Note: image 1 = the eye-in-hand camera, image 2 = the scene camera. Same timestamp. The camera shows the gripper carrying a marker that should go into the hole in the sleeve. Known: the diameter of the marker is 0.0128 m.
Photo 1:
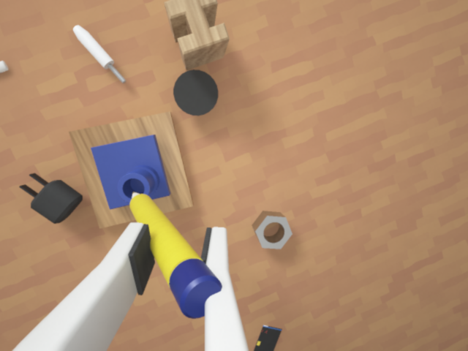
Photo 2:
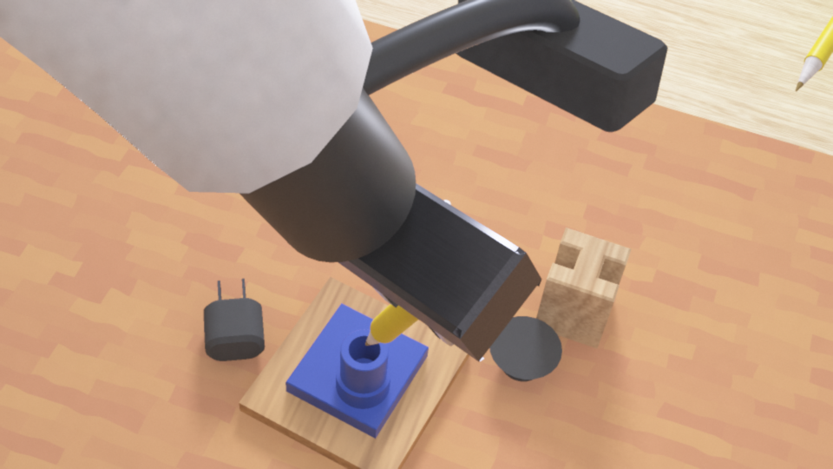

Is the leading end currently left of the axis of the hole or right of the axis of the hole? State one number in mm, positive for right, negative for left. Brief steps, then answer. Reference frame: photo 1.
Leading end at (133, 192), hole at (133, 188)
Gap along the axis ≈ 8.5 mm
Pushed straight in, it lands at (136, 190)
Its miss has a component of 2.9 px right
Scale that way ≈ 1.45 px/mm
Offset = 2.9 / 1.45 = 2.0 mm
So: 2.0
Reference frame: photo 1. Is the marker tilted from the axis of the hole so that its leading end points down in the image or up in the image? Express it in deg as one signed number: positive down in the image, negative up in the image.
-3
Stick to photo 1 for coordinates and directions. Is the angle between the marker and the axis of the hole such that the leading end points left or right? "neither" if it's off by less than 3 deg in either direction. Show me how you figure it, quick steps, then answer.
Leading end at (133, 192)
50 mm back along its center line: (148, 215)
If it were straight, that would be at (108, 214)
The difference has a component of 37.9 px right
At about 2.06 px/mm, that's 37.9 / 2.06 = 18.4 mm
Its rear end leans asin(18.4 / 50) = 22° that way, so its leading end points left
So: Left
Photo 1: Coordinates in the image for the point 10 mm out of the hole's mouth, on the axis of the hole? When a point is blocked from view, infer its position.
(129, 191)
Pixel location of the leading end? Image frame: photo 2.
(366, 344)
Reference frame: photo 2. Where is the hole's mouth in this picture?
(364, 349)
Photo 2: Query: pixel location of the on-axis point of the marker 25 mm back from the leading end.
(381, 331)
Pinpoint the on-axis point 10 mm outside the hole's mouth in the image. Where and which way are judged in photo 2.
(365, 338)
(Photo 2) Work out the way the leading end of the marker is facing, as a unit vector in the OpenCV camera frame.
[-0.30, 0.31, 0.90]
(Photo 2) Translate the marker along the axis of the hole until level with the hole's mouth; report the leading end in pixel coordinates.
(366, 353)
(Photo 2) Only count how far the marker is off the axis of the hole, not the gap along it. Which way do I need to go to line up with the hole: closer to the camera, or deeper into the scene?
Deeper into the scene.
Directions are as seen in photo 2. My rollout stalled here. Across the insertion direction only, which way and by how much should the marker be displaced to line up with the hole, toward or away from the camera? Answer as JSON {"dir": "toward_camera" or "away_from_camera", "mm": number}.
{"dir": "away_from_camera", "mm": 2.2}
